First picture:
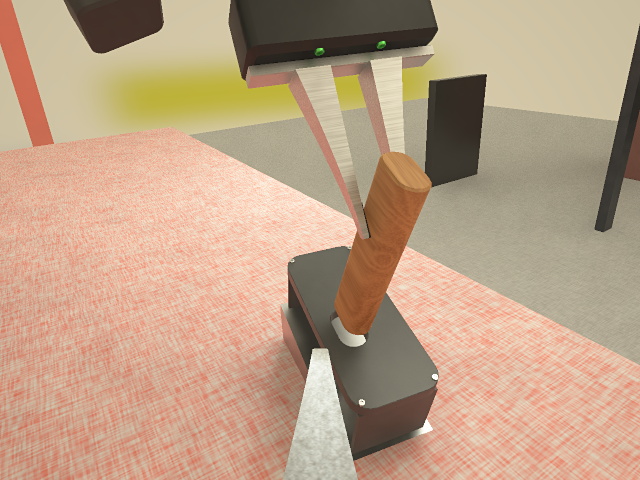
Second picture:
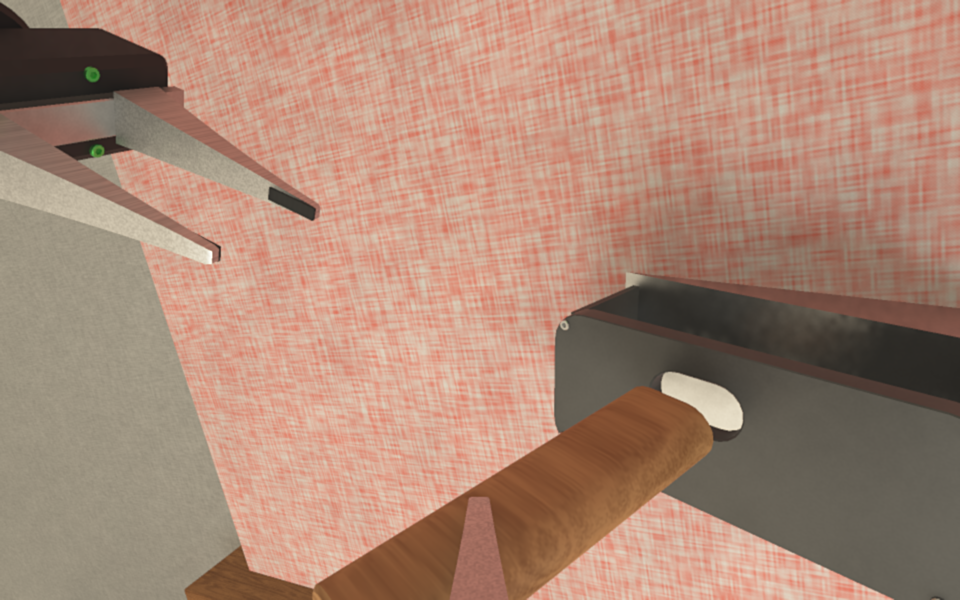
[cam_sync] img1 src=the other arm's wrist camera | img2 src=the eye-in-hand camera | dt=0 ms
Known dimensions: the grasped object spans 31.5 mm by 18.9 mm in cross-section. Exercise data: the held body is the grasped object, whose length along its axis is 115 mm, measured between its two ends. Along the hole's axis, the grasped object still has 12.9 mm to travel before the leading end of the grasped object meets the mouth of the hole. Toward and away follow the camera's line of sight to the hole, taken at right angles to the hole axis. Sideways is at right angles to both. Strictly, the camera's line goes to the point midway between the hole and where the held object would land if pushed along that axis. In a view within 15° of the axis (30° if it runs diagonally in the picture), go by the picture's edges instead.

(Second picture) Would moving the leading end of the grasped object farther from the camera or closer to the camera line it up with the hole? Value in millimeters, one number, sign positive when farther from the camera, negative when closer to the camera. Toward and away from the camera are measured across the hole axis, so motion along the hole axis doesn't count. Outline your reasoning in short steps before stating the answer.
The second picture: tip at (669, 419), hole at (693, 405)
The first picture: tip at (351, 315), hole at (348, 326)
Let g be the gap along the axis, d the offset away from the second picture's camera, and s the offset downward in the second picture
s ≈ -1.2 mm
In the second picture it looks 8.4 mm out along the axis: 0.58 g + 0.81 d = 8.4
In the first picture it looks 0.9 mm across the axis (right is positive): 0.99 d + 0.12 s = 0.9
Solving: g = 13.0 mm, d = 1.1 mm
Answer: -1.1
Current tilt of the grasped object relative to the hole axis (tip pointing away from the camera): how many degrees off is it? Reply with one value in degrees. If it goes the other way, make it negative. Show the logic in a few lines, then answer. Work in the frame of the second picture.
Tip at (669, 419)
50 mm back along its center line: (559, 496)
If it were straight, that would be at (575, 492)
The difference has a component of 16.8 px farther from the camera
At about 2.46 px/mm, that's 16.8 / 2.46 = 6.8 mm
Its rear end leans asin(6.8 / 50) = 8° that way, so its tip points closer to the camera
Answer: -8
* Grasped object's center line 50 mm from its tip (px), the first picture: (371, 262)
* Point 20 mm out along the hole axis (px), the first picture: (351, 306)
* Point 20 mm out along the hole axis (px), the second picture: (663, 429)
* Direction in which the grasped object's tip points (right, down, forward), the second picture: [0.77, -0.31, 0.56]
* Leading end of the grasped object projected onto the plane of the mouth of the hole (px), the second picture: (688, 404)
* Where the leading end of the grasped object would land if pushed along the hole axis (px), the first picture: (350, 328)
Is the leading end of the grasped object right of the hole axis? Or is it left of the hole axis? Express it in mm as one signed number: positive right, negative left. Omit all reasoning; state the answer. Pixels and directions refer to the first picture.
0.9
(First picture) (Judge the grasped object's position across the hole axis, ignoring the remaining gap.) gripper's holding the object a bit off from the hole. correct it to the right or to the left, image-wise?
to the left
